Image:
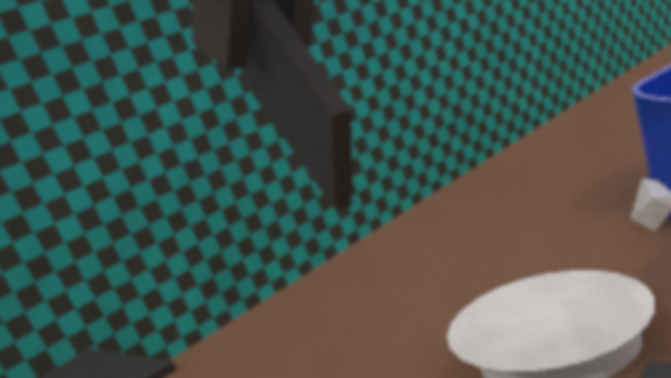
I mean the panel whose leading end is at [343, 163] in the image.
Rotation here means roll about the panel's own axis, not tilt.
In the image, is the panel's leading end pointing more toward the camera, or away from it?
Toward
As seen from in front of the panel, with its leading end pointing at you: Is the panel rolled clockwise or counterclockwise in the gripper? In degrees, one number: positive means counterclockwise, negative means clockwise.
+19.0
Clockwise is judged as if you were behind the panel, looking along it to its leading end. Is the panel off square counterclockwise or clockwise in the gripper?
Clockwise
